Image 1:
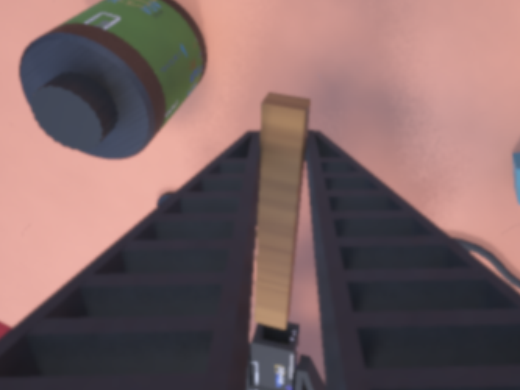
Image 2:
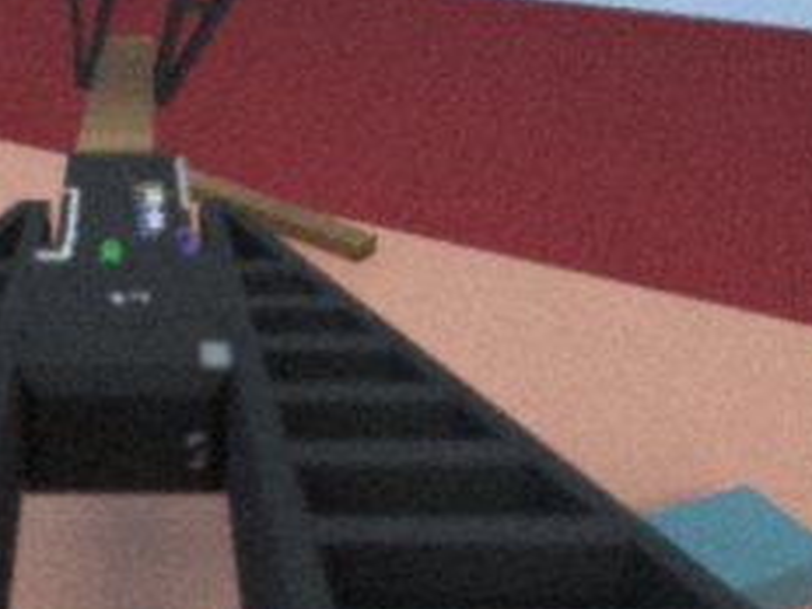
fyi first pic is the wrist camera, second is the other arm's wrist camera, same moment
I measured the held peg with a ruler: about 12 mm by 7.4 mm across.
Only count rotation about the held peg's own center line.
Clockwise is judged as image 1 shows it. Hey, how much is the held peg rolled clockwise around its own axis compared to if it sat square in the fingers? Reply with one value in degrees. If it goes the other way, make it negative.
15
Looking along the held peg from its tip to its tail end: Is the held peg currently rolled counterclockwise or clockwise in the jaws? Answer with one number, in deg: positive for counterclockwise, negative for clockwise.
15
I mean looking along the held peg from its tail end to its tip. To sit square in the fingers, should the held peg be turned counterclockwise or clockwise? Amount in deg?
counterclockwise, 15°
